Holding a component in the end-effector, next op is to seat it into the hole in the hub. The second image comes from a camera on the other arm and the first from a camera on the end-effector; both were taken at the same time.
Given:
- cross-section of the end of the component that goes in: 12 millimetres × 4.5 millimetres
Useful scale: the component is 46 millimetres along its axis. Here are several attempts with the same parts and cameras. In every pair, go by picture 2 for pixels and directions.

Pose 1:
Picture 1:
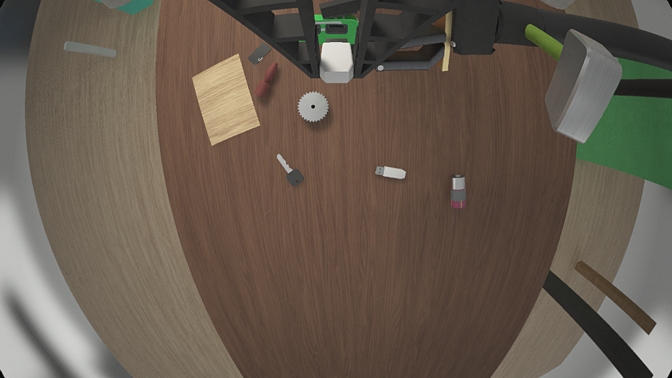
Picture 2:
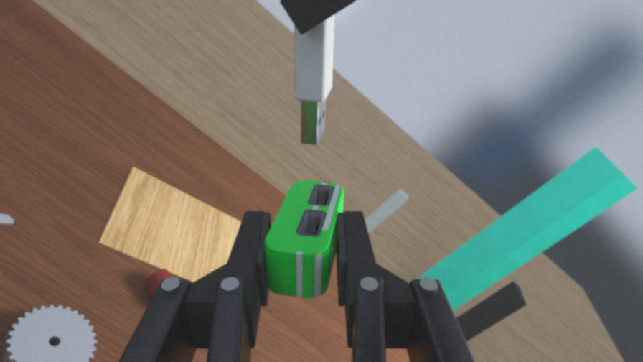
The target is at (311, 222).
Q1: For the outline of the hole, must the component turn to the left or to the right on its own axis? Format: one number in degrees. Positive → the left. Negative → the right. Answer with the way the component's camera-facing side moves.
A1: 0
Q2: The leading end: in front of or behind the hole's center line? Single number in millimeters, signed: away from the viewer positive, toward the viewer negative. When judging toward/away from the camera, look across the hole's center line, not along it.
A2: 0.0
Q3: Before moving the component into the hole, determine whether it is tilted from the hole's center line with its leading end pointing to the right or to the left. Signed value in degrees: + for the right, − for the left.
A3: 0
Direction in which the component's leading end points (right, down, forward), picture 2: [-0.02, 0.88, 0.47]

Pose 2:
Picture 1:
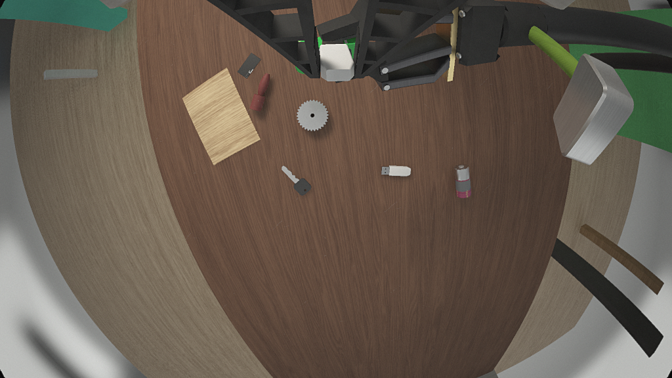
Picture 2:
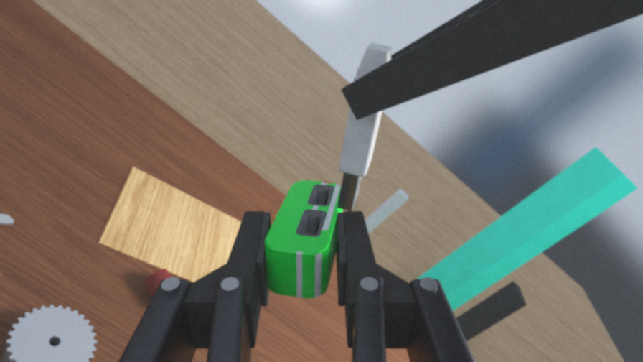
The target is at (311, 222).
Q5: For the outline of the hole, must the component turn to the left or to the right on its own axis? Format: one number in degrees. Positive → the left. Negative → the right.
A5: -4
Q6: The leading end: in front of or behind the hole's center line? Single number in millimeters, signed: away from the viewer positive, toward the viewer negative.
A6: +2.8
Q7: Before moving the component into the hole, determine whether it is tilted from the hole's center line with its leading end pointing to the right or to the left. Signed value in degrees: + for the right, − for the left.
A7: -7
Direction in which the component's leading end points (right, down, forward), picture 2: [-0.15, 0.88, 0.46]

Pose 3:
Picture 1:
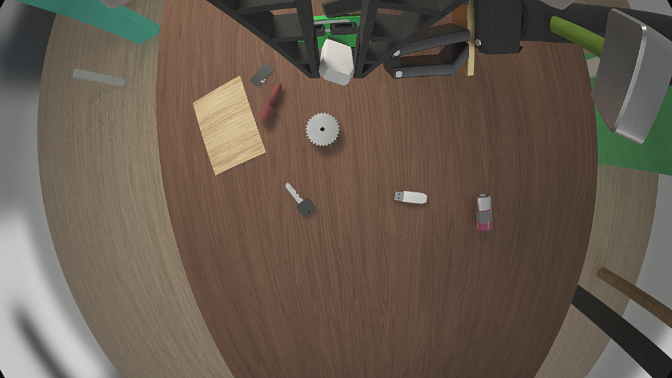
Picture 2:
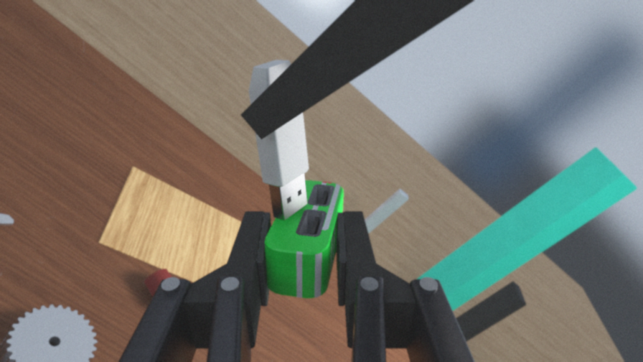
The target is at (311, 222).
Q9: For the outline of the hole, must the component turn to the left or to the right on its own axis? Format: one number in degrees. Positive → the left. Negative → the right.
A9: -25
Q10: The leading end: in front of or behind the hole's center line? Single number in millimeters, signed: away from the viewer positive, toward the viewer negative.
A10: +6.0
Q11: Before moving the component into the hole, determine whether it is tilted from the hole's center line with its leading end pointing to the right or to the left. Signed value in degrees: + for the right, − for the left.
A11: +6
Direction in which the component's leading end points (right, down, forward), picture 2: [0.08, 0.89, 0.44]

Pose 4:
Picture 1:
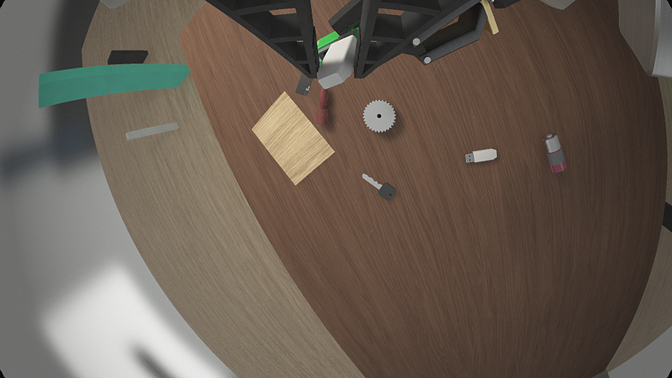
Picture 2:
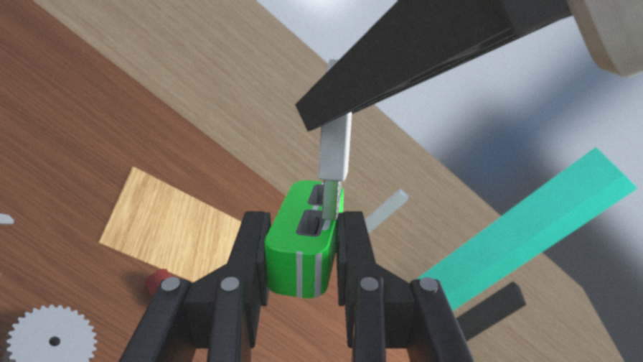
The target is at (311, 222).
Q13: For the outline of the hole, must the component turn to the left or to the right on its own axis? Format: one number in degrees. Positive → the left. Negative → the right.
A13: +2
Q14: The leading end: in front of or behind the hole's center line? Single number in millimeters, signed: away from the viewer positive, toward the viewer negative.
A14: +2.6
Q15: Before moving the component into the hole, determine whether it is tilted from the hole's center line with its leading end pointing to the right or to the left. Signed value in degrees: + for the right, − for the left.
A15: -2
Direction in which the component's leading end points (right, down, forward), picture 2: [-0.05, 0.97, 0.23]

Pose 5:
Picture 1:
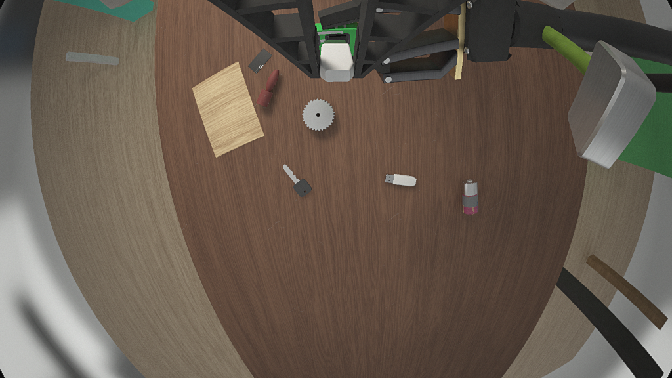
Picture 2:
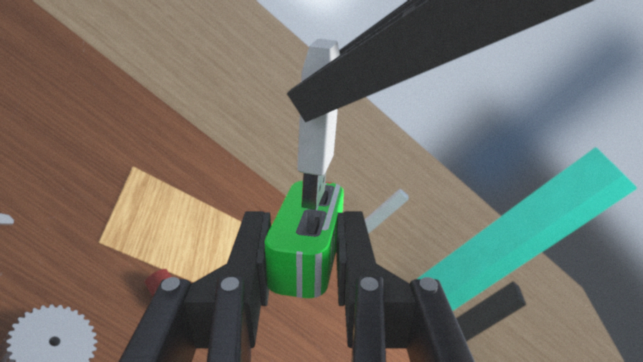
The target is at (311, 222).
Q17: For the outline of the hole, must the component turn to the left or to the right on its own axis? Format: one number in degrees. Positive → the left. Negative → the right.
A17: -3
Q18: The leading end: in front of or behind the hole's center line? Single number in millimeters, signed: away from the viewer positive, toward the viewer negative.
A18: +1.7
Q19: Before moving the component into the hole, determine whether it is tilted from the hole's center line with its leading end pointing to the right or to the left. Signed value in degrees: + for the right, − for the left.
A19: -2
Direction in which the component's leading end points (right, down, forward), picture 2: [-0.06, 0.86, 0.50]

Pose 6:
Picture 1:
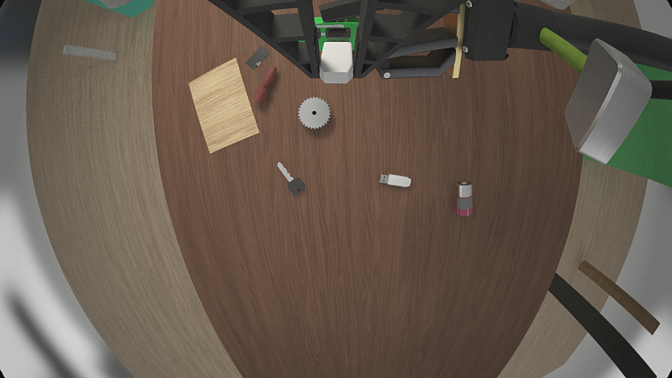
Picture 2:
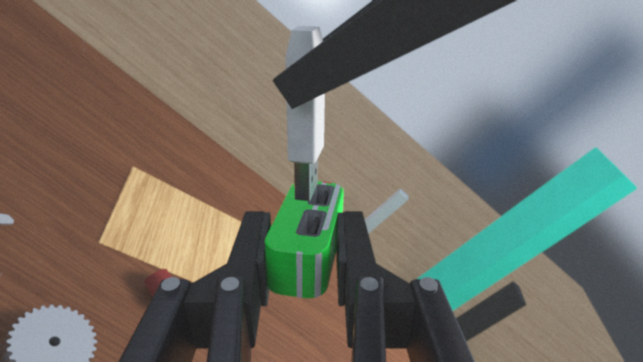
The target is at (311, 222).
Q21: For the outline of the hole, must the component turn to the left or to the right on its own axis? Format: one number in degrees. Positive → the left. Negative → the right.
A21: -1
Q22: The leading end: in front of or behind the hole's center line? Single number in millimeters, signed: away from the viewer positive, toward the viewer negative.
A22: +0.3
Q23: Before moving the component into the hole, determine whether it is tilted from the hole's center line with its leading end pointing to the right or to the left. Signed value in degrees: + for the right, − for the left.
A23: +1
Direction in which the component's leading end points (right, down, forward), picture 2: [-0.01, 0.90, 0.44]
